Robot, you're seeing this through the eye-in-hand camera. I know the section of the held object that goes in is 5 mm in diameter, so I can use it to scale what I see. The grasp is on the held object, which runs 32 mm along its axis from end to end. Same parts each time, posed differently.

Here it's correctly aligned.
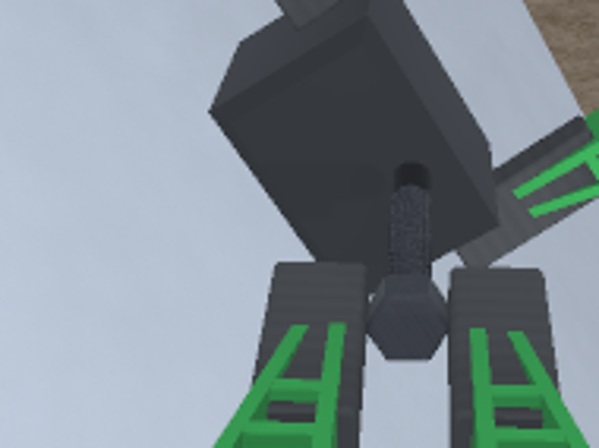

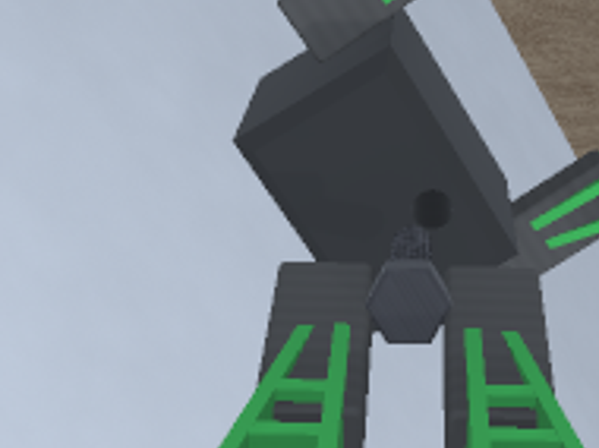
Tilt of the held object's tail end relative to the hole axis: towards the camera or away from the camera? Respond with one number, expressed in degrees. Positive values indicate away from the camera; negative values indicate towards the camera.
-11

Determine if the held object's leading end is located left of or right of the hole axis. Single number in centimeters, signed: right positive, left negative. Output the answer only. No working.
-0.3

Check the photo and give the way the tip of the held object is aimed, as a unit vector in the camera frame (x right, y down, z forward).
[0.01, -0.28, 0.96]

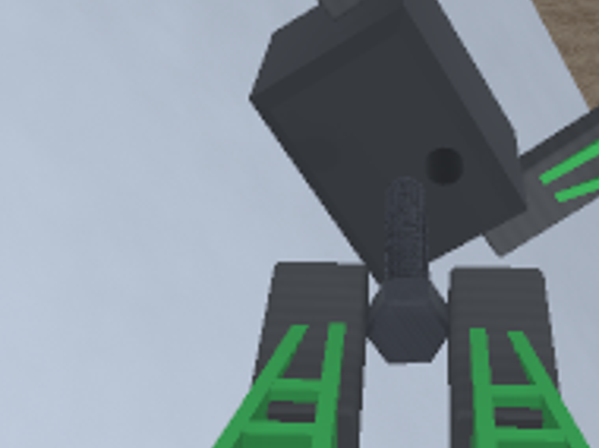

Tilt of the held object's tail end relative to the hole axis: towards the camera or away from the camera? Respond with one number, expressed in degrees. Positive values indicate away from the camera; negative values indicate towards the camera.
3

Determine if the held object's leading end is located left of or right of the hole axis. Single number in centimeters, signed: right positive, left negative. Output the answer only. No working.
-0.5

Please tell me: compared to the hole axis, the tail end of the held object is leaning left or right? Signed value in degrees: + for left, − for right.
-1

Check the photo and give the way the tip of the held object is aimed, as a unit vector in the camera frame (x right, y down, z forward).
[-0.01, -0.55, 0.83]

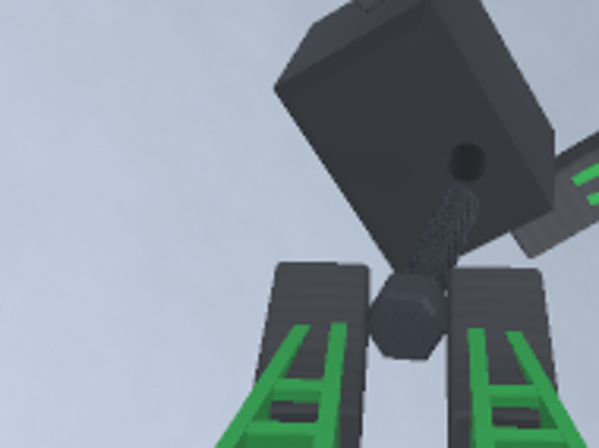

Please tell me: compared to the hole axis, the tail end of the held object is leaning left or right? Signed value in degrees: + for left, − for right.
7

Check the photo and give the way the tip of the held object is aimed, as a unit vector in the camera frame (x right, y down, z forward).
[0.21, -0.49, 0.84]

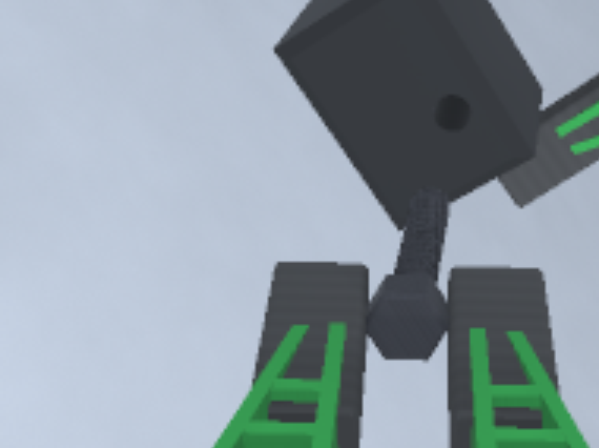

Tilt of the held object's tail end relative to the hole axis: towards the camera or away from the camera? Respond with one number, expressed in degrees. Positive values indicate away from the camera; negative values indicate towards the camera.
-1

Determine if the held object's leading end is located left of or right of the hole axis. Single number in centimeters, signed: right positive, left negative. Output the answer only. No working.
0.1

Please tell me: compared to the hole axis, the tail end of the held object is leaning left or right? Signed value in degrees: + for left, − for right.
-2

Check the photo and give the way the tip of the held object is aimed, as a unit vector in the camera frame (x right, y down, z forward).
[0.09, -0.50, 0.86]
